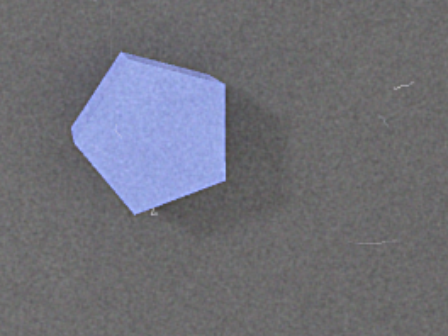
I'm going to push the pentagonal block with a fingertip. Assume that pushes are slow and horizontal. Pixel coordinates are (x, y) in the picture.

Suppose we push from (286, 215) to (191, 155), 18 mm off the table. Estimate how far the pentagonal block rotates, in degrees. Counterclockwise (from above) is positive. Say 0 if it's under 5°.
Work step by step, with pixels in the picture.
In the picture, it goes mostly left.
The center of mass is at (152, 130).
The push's line passes through the center of mass.
Pushing left, through the center of mass, slides it with almost no turn.
Answer: 0
